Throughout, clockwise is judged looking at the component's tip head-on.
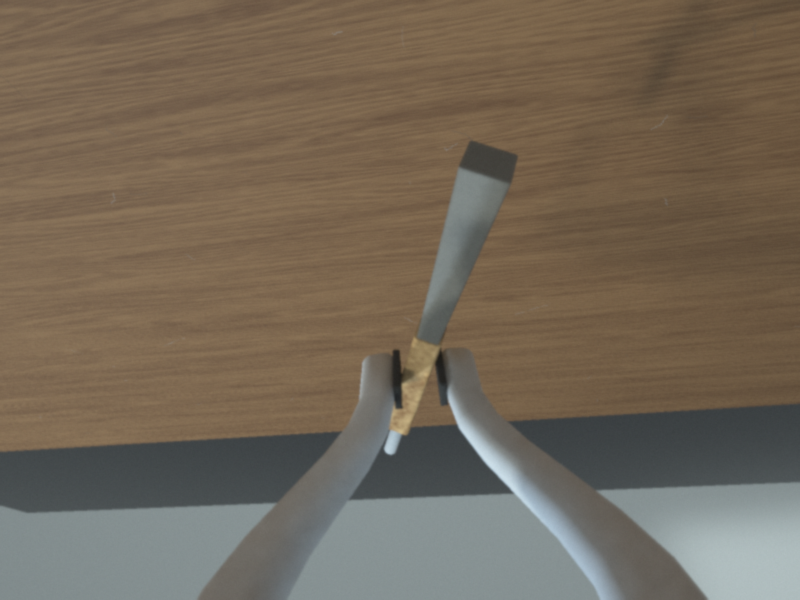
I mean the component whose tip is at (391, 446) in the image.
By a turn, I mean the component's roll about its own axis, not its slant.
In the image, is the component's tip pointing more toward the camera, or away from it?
away
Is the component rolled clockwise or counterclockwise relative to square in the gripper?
counterclockwise
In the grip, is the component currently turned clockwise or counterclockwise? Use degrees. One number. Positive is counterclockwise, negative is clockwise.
18
